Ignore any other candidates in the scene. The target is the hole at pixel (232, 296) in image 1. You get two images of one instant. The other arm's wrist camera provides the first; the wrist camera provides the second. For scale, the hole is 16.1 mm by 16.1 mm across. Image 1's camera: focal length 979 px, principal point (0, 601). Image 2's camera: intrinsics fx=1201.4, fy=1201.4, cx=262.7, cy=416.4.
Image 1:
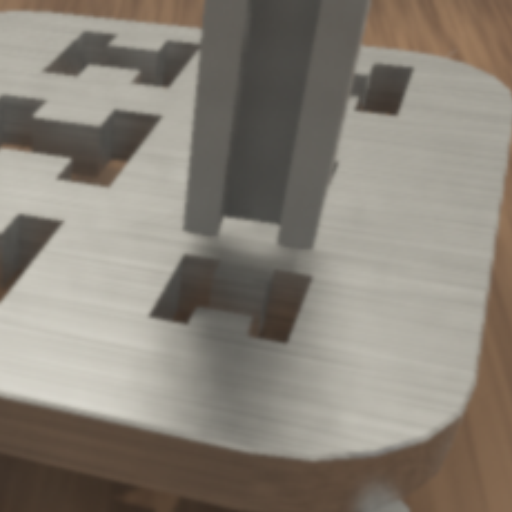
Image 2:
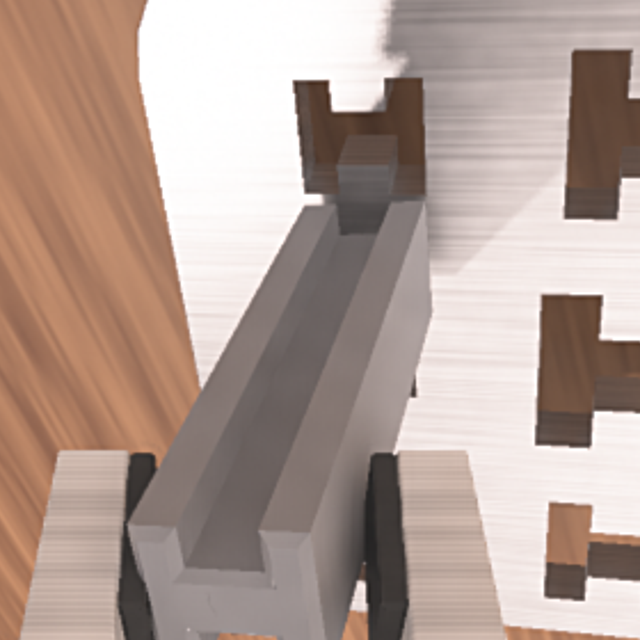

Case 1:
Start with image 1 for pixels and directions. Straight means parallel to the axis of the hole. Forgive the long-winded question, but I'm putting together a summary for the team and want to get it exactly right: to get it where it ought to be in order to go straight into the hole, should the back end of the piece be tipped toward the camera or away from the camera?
Away

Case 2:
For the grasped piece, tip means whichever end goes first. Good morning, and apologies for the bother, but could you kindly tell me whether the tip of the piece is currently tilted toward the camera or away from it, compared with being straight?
Away

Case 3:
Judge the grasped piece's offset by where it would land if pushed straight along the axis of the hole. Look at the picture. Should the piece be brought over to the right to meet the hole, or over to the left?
left

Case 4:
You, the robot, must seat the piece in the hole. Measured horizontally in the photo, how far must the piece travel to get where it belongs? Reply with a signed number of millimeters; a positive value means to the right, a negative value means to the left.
-1 mm

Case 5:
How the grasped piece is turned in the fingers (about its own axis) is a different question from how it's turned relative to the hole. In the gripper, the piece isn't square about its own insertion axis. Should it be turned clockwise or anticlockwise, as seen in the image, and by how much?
clockwise, 8°

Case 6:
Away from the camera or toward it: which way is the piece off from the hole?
away

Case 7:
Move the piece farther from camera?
No

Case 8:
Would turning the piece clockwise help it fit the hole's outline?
Yes.
